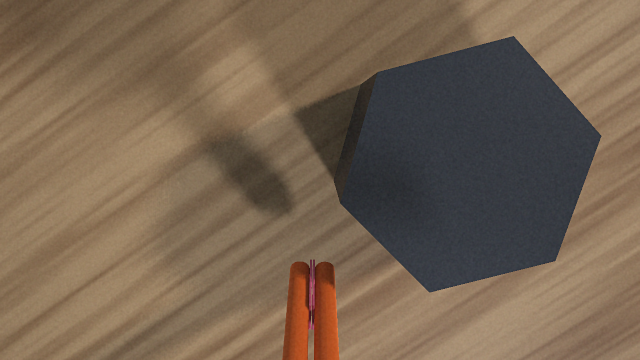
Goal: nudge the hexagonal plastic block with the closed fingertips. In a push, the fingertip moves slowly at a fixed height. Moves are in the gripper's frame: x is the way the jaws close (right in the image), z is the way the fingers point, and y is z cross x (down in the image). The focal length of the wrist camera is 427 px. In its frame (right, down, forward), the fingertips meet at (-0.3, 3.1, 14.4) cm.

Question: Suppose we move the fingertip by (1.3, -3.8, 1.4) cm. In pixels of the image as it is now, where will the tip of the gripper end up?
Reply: (354, 153)

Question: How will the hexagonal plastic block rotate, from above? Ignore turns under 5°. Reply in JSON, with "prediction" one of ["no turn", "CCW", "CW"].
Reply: {"prediction": "CW"}
